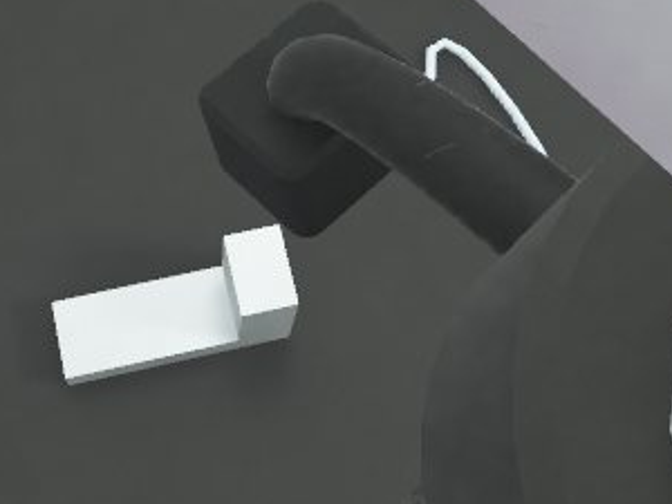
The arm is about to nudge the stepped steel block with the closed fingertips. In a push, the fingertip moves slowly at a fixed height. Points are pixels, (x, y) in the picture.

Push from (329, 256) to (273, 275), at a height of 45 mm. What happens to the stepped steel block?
It slides along with almost no turn.
